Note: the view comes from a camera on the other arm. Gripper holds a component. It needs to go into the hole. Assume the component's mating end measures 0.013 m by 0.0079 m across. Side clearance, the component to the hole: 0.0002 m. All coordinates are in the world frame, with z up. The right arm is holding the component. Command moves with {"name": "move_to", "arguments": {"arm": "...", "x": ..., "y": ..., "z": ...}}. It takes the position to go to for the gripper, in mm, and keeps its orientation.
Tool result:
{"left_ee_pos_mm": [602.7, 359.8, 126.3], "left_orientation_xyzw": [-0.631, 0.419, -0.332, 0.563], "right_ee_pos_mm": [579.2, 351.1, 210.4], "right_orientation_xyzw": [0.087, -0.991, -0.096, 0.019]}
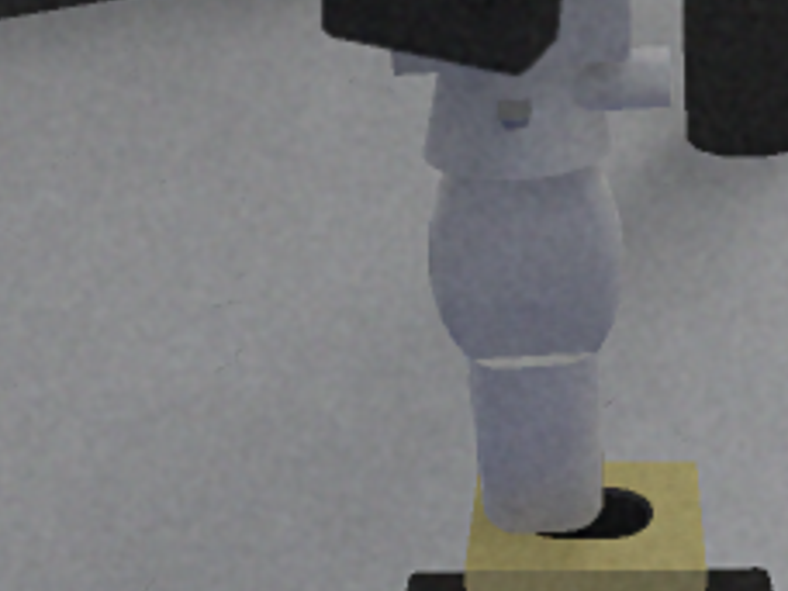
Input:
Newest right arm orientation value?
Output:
[0.087, -0.991, -0.096, 0.019]
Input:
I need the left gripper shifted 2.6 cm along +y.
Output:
{"name": "move_to", "arguments": {"arm": "left", "x": 602.7, "y": 385.8, "z": 126.3}}
